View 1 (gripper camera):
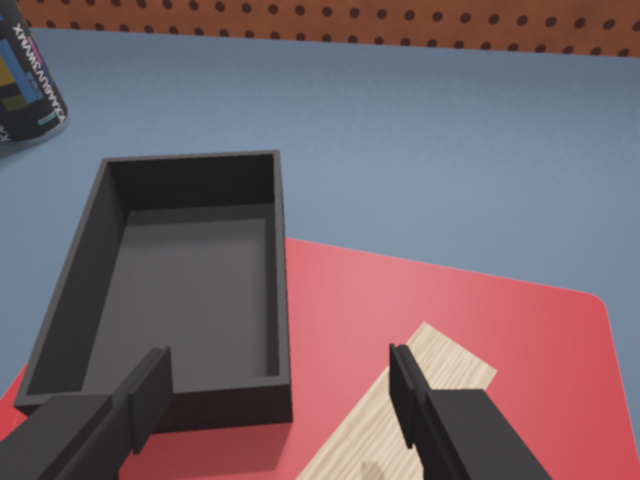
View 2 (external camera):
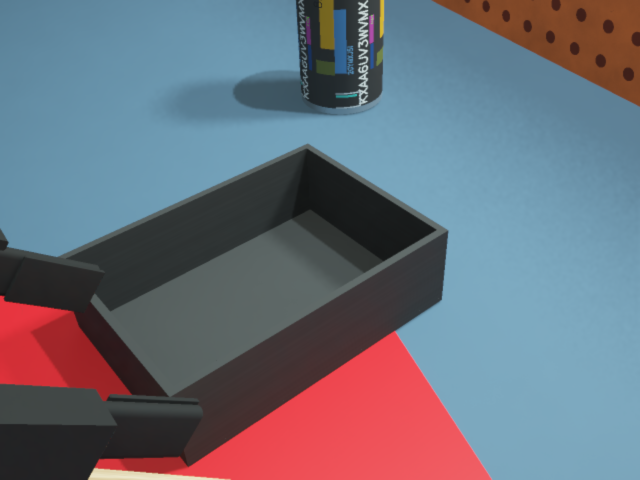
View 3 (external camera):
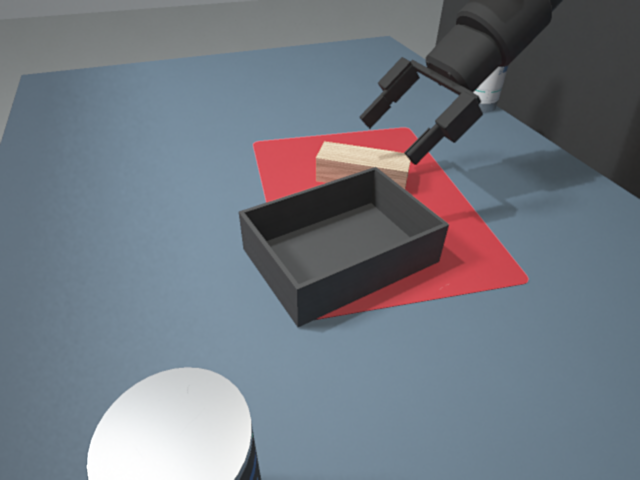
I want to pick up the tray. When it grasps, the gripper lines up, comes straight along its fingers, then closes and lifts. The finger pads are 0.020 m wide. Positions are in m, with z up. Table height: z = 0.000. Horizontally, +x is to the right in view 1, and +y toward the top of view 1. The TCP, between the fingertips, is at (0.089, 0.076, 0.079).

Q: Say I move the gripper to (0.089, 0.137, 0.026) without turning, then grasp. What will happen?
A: It's held firmly, and lifts cleanly.

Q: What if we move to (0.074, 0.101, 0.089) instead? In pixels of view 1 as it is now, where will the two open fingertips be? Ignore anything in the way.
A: (139, 298) and (345, 295)

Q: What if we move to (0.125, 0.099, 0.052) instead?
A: (278, 348) and (454, 346)

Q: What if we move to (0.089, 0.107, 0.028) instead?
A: (211, 356) and (369, 354)

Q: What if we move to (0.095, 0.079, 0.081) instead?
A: (187, 363) and (402, 360)

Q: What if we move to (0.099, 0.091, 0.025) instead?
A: (227, 391) and (392, 389)

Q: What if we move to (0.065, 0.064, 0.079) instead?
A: (94, 403) and (322, 399)
